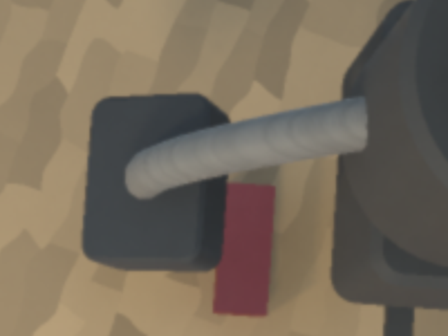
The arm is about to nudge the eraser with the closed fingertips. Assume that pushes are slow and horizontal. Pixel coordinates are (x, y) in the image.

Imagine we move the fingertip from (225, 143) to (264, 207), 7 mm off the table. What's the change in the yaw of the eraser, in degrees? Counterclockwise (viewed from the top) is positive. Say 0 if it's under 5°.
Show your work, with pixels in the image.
In the image, it goes mostly down.
The center of mass is at (243, 250).
The push's line passes right of the center of mass.
Pushing down, right of the center of mass, turns it clockwise.
Answer: -11
